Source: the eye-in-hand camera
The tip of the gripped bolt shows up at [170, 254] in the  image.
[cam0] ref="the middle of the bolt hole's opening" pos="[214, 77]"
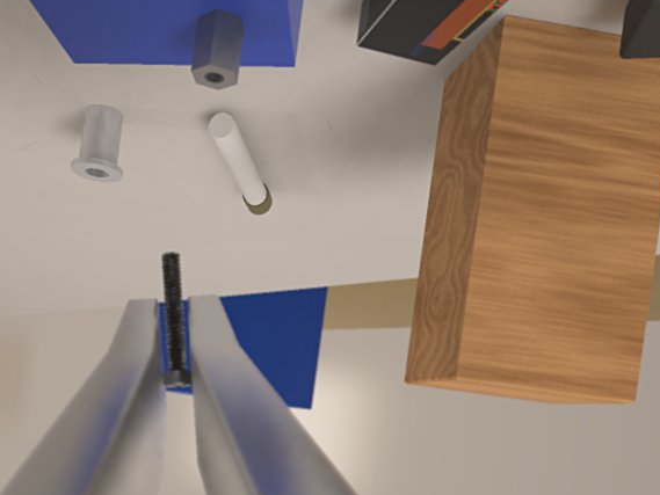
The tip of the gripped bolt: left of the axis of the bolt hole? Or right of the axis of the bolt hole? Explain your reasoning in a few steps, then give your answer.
Leading end at [170, 254], bolt hole at [214, 77]
Gap along the axis ≈ 39.0 mm
Pushed straight in, it lands at [195, 63]
Its miss has a component of 20.6 px left
Scale that way ≈ 4.85 px/mm
Offset = 20.6 / 4.85 = 4.2 mm
Answer: Left
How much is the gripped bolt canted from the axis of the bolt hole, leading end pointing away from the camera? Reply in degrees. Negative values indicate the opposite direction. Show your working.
If it were straight, the gripped bolt would be seen about 77° from end-on
It's seen about 75° from end-on
Its rear end leans 77 - 75 = 2° towards the camera, so its leading end points away from the camera
Answer: 2
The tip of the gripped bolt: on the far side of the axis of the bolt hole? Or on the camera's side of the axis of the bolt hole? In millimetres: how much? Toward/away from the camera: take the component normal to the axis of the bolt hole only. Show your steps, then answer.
Leading end at [170, 254], bolt hole at [214, 77]
Gap along the axis ≈ 39.0 mm
Pushed straight in, it lands at [195, 63]
Its miss has a component of 11.6 px towards the camera
Scale that way ≈ 2.47 px/mm
Offset = 11.6 / 2.47 = 4.7 mm
Answer: Camera's side, 4.7 mm
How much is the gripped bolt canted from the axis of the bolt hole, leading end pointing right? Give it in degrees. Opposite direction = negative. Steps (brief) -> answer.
Leading end at [170, 254]
20 mm back along its center line: [176, 352]
If it were straight, that would be at [157, 351]
The difference has a component of 18.5 px right
At about 4.93 px/mm, that's 18.5 / 4.93 = 3.8 mm
Its rear end leans asin(3.8 / 20) = 11° that way, so its leading end points left
Answer: -11
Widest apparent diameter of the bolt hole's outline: 20 px
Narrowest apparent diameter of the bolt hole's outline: 10 px
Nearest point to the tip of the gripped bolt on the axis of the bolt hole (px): [190, 262]
